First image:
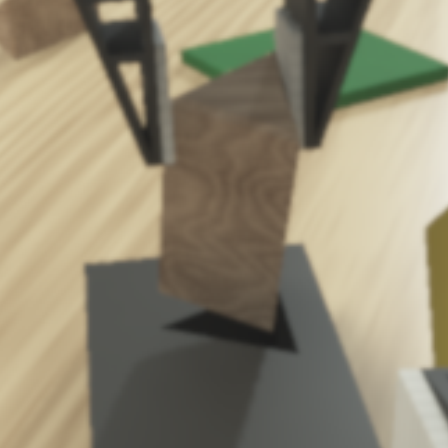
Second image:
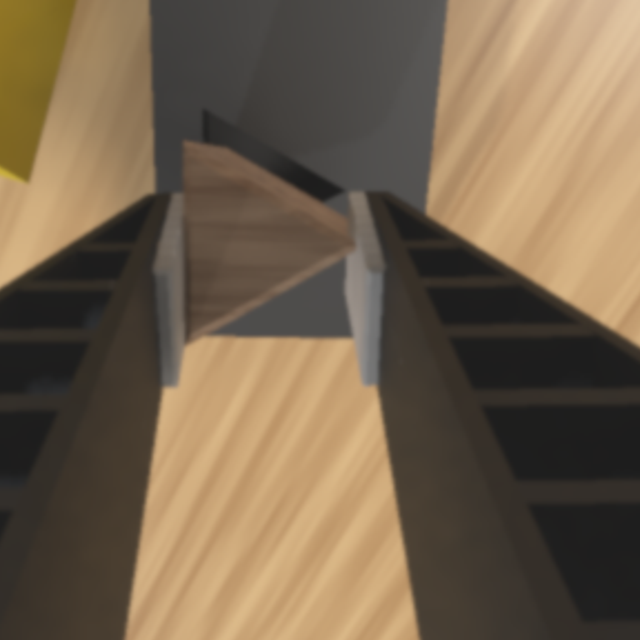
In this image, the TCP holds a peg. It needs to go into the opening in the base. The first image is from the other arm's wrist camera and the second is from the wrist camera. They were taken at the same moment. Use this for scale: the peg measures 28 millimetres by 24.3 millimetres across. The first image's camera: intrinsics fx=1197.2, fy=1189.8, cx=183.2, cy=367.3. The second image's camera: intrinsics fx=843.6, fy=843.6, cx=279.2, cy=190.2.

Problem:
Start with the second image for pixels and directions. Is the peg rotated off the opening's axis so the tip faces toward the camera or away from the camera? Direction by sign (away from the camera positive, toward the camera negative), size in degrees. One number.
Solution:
+20
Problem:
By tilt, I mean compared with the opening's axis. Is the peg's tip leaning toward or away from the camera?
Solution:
It's leaning away from the camera.
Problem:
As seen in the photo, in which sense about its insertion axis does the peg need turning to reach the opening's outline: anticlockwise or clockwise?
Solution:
clockwise
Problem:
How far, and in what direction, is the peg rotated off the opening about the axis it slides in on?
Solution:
2 degrees counterclockwise
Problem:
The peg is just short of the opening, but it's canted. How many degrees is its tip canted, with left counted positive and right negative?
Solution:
-4°
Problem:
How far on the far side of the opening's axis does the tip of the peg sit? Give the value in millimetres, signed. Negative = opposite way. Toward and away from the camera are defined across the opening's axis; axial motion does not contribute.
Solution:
+4
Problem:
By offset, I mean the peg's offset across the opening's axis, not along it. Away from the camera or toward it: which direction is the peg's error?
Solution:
Away from the camera.
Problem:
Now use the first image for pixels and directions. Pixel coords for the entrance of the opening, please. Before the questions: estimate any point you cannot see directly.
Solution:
[244, 319]
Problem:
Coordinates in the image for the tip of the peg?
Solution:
[227, 290]
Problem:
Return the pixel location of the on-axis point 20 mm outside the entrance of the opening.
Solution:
[241, 243]
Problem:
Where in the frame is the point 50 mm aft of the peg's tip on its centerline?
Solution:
[244, 127]
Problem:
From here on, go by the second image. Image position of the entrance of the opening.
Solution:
[251, 188]
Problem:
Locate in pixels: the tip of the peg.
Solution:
[267, 217]
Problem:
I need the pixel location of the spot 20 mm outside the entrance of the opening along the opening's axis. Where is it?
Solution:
[249, 229]
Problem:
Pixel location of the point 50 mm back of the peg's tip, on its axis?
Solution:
[247, 240]
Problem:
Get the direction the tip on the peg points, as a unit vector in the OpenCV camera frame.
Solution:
[0.04, -0.03, 1.00]
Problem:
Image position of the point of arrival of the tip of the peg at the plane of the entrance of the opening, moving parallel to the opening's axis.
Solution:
[267, 205]
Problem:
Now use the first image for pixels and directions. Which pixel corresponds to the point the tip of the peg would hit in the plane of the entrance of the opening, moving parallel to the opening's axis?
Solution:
[228, 313]
